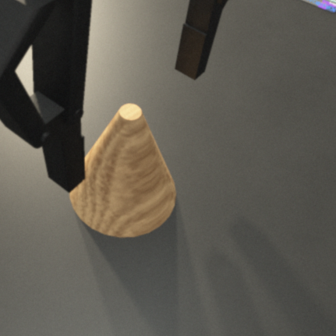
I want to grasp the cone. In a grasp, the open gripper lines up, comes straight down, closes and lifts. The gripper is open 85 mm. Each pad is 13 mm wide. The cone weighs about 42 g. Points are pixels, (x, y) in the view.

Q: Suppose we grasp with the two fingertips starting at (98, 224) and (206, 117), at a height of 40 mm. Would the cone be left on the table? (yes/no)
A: yes
